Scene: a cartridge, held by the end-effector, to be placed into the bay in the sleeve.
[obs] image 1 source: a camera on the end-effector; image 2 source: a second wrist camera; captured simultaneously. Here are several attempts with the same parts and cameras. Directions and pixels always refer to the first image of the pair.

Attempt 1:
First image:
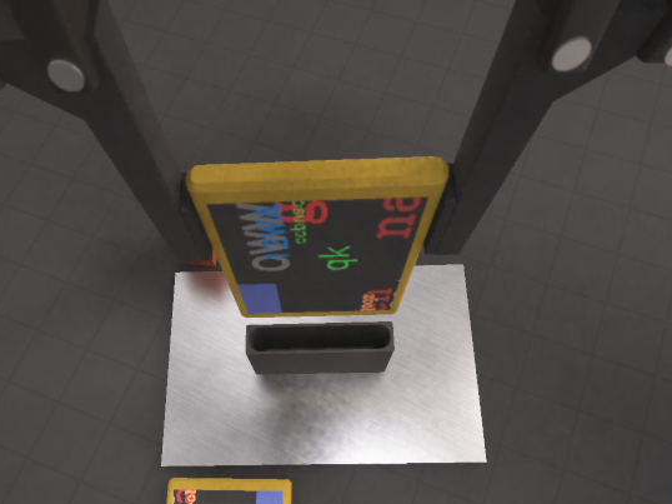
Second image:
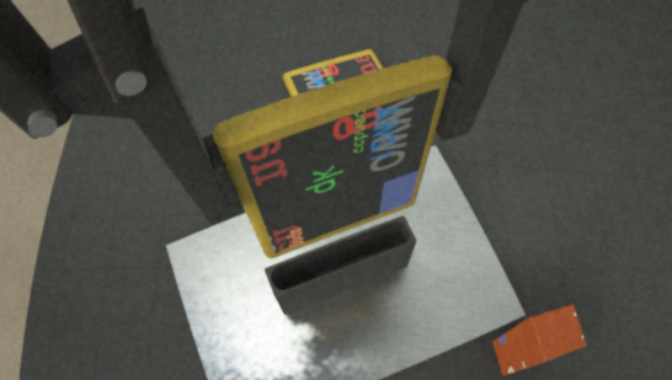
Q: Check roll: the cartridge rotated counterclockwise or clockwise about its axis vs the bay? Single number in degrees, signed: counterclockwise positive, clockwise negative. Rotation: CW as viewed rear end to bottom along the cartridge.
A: 0
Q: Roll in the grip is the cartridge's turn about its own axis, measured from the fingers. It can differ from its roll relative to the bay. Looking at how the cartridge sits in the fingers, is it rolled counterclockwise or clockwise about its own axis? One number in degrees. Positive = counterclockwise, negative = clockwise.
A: 0
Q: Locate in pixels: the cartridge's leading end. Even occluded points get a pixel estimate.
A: (318, 308)

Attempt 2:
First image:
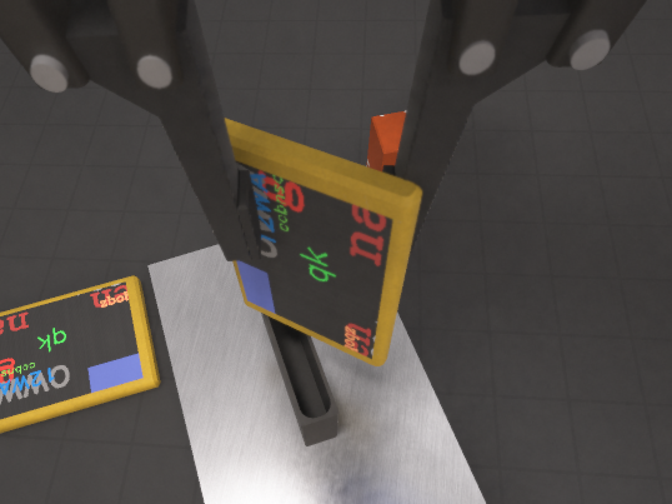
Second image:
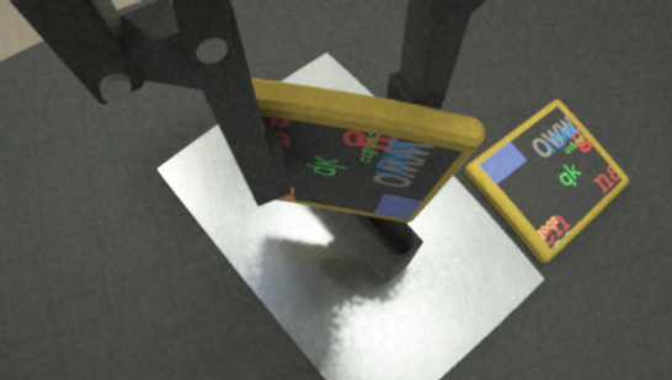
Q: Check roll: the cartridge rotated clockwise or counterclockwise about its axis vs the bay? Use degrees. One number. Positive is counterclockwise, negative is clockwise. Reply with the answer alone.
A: 41
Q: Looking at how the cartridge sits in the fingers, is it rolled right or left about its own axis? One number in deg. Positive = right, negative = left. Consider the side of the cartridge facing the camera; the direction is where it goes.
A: -31
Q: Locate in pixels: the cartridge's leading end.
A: (313, 329)
